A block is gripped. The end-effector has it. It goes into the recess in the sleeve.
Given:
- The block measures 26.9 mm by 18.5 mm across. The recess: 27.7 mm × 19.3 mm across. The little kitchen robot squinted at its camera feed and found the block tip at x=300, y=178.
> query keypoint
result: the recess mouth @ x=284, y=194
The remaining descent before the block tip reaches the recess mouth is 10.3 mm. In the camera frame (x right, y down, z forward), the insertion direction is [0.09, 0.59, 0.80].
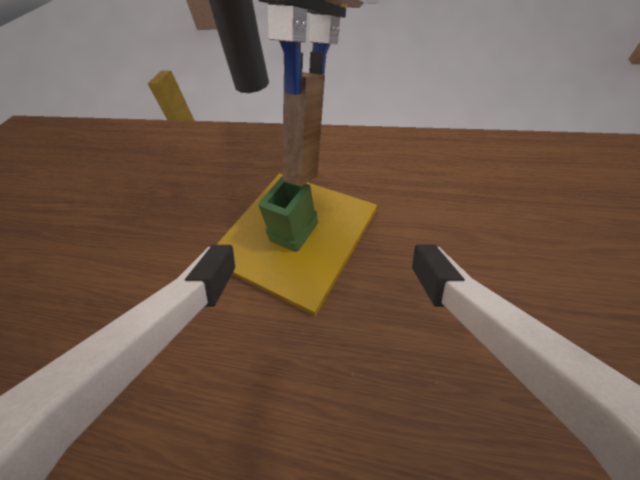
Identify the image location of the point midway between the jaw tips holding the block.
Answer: x=305, y=90
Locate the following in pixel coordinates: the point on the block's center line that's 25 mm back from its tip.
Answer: x=301, y=149
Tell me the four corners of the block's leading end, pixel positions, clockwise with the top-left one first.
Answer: x=282, y=180, x=299, y=171, x=317, y=176, x=301, y=186
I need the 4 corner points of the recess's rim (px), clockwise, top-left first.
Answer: x=284, y=181, x=302, y=187, x=285, y=208, x=266, y=202
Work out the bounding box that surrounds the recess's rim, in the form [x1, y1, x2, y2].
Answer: [266, 181, 302, 208]
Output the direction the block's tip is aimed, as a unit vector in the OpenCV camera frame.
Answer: [-0.08, 0.83, 0.56]
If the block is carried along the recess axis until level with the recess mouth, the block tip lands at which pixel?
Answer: x=302, y=187
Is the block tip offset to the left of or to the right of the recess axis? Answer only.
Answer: right
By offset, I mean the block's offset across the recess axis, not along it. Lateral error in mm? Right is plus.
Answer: 16.6 mm
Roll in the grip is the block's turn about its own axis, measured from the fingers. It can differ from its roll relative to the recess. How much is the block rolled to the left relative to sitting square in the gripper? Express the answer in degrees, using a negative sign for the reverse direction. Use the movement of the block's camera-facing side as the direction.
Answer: 4
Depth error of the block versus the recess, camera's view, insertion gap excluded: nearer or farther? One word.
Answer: farther
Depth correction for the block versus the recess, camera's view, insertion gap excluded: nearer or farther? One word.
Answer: nearer
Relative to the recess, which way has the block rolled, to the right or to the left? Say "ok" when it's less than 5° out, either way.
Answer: ok
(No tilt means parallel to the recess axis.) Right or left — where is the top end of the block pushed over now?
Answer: It is pushed over to the right.
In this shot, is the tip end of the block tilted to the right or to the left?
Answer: It's tilted to the left.
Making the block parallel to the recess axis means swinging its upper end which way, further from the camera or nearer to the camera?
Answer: nearer
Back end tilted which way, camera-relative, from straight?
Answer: Away from the camera.
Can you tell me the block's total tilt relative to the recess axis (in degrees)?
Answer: 22
